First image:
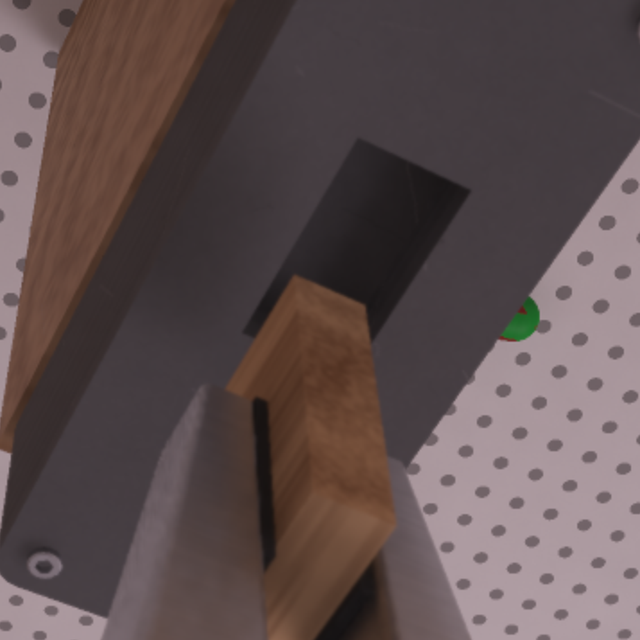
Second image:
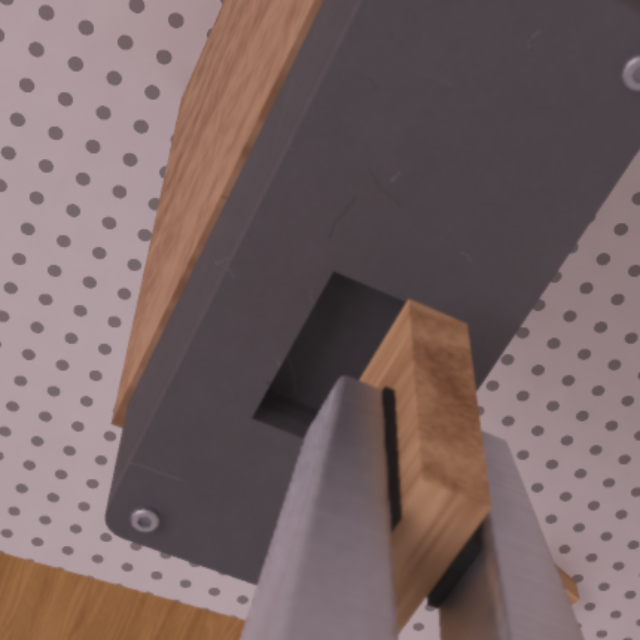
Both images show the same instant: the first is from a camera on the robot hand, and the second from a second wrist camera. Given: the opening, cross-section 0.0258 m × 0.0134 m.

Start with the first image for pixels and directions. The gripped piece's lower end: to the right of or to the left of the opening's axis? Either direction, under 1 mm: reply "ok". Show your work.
Tip at (281, 366), opening at (353, 263)
Gap along the axis ≈ 10.5 mm
Pushed straight in, it lands at (278, 311)
Its miss has a component of 79.8 px to the left
Scale that way ≈ 9.38 px/mm
Offset = 79.8 / 9.38 = 8.5 mm
So: left
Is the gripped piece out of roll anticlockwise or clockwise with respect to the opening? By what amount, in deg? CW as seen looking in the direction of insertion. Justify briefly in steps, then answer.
Across its tip, its midline runs from (247, 352) to (316, 381)
Matched to the opening, that would run from (247, 352) to (316, 380)
So it's rolled about 0°
So: 0°
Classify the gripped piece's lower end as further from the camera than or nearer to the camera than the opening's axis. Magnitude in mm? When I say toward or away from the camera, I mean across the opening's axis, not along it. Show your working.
The first image: tip at (281, 366), opening at (353, 263)
The second image: tip at (398, 374), opening at (336, 366)
Let g be the gap along the axis, d the offset away from the first image's camera, and s the offset to the right in the first image
s ≈ -8.5 mm
In the first image it looks 9.3 mm out along the axis: 0.51 g + 0.86 d + 0.04 s = 9.3
In the second image it looks 1.0 mm out along the axis: 0.56 g - 0.82 d + 0.11 s = 1.0
Solving: g = 10.6 mm, d = 4.9 mm
So: further, 4.9 mm
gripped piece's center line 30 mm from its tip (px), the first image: (294, 556)
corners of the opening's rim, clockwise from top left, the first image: (358, 137), (471, 190), (349, 377), (241, 332)
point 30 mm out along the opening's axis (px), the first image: (376, 432)
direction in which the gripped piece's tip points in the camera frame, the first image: [-0.01, -0.63, 0.78]
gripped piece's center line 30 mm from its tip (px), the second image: (408, 531)
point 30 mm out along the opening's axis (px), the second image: (336, 511)
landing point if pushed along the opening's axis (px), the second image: (396, 328)
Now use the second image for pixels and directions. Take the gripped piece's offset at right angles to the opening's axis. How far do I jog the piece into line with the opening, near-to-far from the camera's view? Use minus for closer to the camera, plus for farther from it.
+5.7 mm
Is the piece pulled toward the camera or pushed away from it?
pulled
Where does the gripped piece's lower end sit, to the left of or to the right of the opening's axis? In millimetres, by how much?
right, 8.0 mm
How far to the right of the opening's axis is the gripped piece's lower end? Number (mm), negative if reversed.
8.0
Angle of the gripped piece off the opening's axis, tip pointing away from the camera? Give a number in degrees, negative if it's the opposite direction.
0
